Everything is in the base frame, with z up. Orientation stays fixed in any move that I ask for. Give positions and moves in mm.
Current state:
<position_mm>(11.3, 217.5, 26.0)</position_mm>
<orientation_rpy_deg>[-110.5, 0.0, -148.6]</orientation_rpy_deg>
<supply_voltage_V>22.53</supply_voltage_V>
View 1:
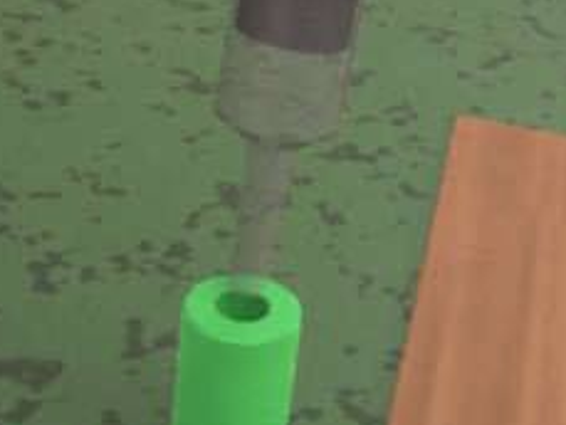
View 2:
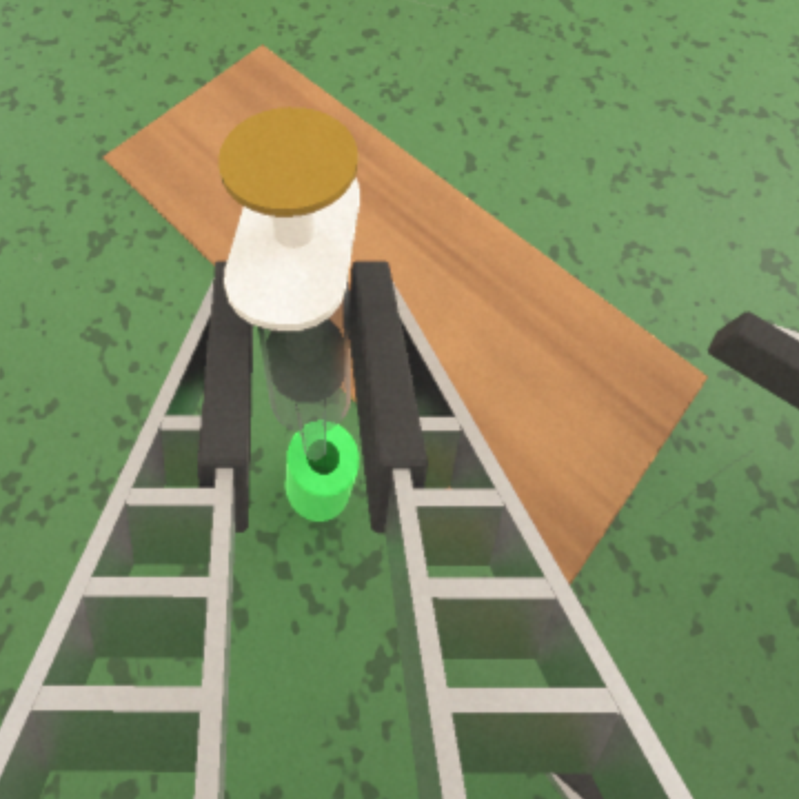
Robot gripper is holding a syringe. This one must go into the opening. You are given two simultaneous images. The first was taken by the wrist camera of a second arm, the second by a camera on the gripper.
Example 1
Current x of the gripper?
11.3 mm

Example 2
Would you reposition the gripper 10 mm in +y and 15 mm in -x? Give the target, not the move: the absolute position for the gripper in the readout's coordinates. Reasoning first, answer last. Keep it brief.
Now at (11.3, 217.5, 26.0)
Move by (-15.0, 10.0, 0.0)
x: 11.3 - 15.0 = -3.7
y: 217.5 + 10.0 = 227.5
z: 26.0 + 0.0 = 26.0
So: (-3.7, 227.5, 26.0)
